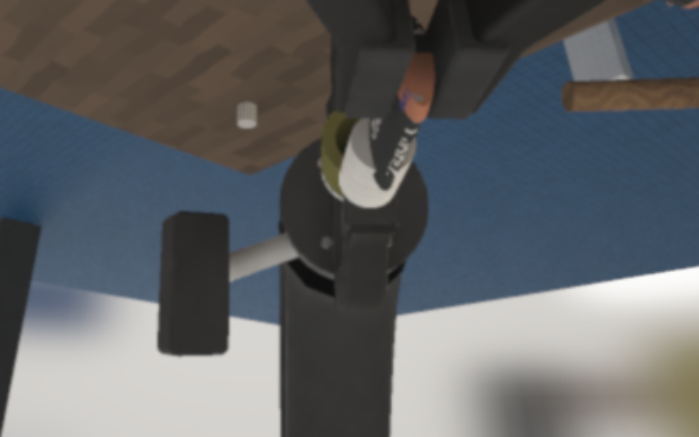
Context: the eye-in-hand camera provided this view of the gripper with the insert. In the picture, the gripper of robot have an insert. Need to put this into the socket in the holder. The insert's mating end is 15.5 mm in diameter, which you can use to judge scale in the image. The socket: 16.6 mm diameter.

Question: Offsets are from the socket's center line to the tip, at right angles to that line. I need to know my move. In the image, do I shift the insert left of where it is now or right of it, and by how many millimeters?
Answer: Left of it, 3.0 mm
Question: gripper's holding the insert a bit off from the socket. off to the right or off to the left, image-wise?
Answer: to the right
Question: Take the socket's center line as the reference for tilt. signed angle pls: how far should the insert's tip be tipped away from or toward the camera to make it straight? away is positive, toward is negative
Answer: +6°
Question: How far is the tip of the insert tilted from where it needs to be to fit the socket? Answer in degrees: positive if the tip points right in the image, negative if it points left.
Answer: -4°
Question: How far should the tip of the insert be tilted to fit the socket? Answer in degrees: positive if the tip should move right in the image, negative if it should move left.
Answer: +4°
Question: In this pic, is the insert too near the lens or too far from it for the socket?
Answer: Too near
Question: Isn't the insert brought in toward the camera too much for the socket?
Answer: Yes
